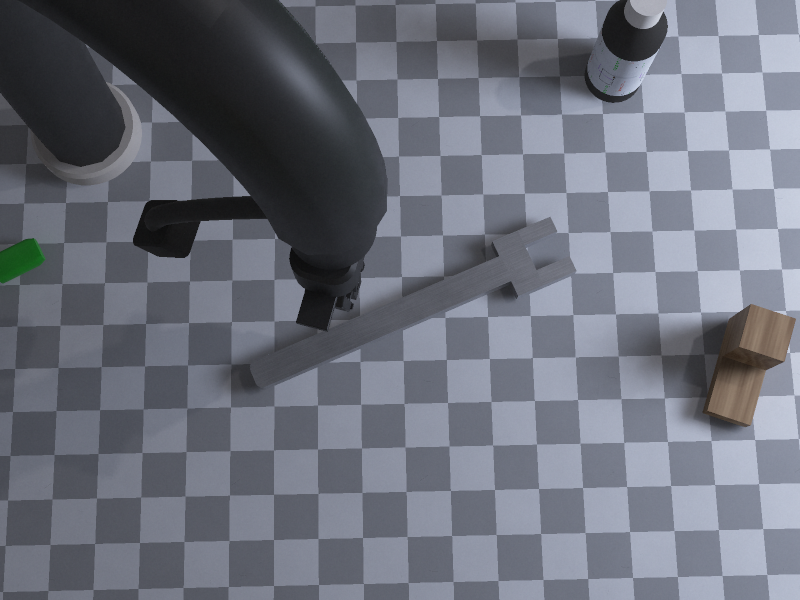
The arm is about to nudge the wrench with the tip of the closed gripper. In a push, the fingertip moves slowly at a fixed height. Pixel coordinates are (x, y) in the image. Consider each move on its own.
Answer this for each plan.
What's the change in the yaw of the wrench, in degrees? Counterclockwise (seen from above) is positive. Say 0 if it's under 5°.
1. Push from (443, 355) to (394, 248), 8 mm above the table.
-30
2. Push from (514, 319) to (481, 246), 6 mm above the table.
19
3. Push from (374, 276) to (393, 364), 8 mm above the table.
25
